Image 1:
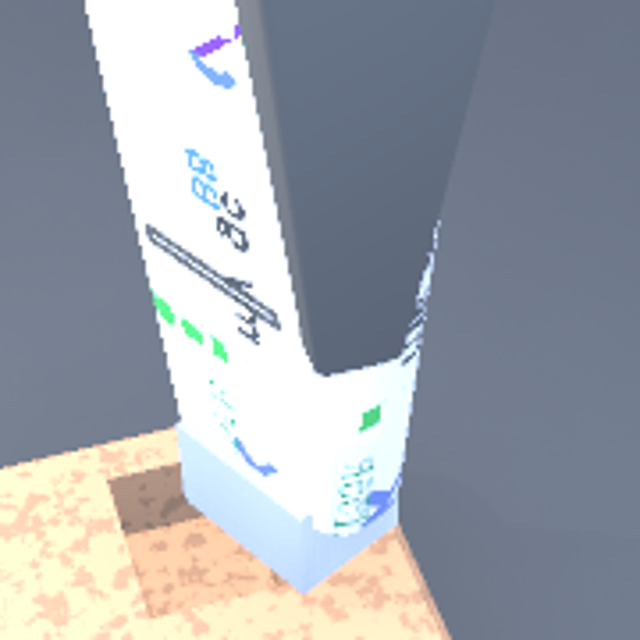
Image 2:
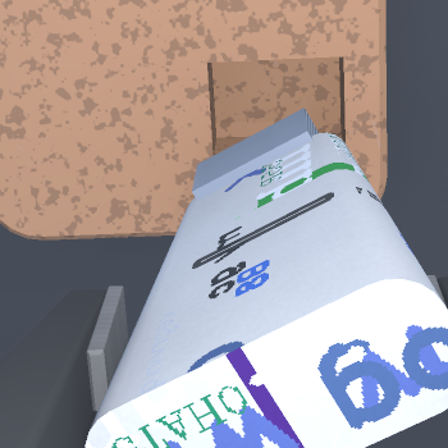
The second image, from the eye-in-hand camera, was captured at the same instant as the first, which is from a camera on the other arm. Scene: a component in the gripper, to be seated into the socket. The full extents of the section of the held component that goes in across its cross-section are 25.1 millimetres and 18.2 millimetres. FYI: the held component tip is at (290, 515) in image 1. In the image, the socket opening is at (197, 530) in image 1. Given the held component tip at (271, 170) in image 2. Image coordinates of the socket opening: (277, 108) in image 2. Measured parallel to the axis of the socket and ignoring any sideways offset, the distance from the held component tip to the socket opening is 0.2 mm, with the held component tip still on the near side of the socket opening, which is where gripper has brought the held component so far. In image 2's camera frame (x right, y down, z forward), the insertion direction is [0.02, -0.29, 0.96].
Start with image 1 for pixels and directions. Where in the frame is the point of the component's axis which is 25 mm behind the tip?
(283, 390)
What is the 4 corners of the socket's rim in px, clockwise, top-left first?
(106, 479), (240, 447), (293, 583), (149, 619)
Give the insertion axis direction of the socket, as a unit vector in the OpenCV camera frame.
[0.07, 0.70, 0.71]
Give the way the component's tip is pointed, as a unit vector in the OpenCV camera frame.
[0.07, 0.70, 0.71]
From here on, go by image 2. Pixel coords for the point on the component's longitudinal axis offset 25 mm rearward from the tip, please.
(272, 219)
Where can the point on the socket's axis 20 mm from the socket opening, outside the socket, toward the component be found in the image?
(278, 140)
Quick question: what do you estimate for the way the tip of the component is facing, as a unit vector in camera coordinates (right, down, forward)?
[0.02, -0.29, 0.96]
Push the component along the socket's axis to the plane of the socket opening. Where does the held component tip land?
(271, 170)
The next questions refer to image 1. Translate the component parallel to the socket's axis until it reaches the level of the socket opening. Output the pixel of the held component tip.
(290, 516)
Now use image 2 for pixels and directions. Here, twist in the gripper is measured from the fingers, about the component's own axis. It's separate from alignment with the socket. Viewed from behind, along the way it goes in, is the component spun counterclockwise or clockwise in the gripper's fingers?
counterclockwise
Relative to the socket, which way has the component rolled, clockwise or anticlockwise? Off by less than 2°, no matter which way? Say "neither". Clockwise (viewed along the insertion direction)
Anticlockwise
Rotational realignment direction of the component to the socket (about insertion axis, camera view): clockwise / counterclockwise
clockwise
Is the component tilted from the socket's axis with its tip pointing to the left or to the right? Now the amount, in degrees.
0.0°
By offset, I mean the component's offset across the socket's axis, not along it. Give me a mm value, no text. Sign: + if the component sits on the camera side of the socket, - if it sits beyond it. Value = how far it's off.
-13
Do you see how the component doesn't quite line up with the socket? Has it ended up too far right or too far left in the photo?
It's ended up too far left.
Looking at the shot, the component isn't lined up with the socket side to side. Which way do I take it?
Right
